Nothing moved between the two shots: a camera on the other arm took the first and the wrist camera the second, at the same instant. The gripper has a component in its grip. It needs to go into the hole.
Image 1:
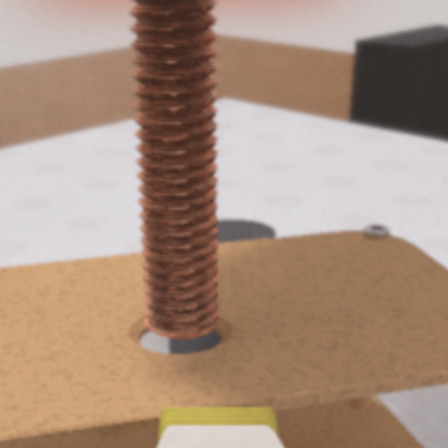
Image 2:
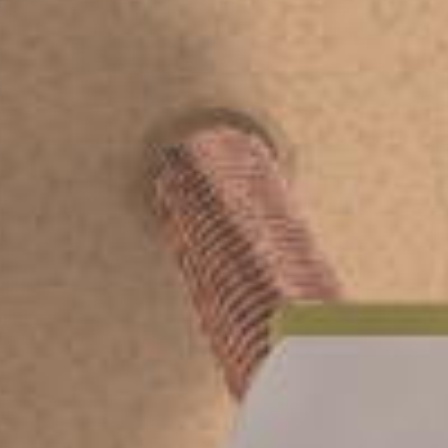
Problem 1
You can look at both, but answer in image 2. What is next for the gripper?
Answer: It's lined up and straight, so push it straight in.
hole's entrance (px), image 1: (180, 330)
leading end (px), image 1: (181, 323)
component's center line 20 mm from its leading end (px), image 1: (178, 198)
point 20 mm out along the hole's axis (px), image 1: (177, 206)
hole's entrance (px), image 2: (211, 177)
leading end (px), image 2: (213, 181)
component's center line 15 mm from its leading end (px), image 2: (249, 259)
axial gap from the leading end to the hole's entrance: 1.3 mm
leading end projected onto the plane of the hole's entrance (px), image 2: (210, 175)
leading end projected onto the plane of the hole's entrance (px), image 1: (181, 331)
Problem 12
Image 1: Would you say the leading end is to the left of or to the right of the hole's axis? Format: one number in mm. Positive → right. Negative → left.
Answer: 0.2
